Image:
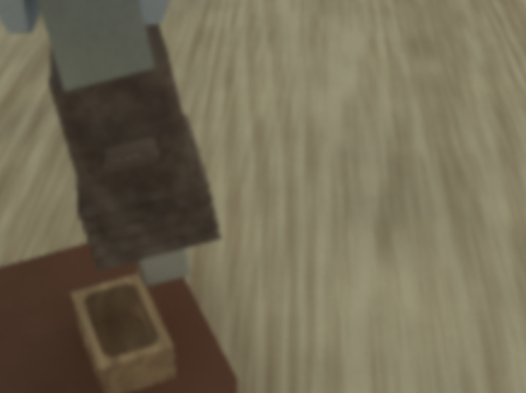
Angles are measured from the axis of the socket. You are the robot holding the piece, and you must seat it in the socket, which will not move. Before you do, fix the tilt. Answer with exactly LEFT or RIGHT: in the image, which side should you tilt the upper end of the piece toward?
RIGHT

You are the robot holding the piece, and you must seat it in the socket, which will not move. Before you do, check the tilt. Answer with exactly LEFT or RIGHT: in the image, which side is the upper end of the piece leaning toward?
LEFT

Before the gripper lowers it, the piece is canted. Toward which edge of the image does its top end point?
Left

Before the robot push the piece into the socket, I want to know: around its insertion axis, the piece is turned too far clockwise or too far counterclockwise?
Too far clockwise

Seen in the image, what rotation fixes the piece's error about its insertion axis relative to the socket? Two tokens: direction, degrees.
anticlockwise 11

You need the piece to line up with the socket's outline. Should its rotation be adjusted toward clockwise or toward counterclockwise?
It should be adjusted toward counterclockwise.

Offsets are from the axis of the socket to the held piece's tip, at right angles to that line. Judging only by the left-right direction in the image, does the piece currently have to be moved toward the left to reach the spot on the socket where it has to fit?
Yes

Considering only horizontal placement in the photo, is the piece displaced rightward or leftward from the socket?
It's displaced rightward.

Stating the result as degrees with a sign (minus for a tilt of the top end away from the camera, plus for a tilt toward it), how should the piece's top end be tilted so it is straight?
+5°

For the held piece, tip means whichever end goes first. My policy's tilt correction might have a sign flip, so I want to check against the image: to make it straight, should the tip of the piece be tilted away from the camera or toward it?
The tip should be tilted away from the camera.

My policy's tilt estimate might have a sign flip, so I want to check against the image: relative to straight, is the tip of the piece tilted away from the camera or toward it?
The tip is tilted toward the camera.

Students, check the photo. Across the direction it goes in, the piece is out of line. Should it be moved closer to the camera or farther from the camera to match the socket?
Closer

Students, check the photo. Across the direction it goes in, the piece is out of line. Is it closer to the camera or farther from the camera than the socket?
Farther
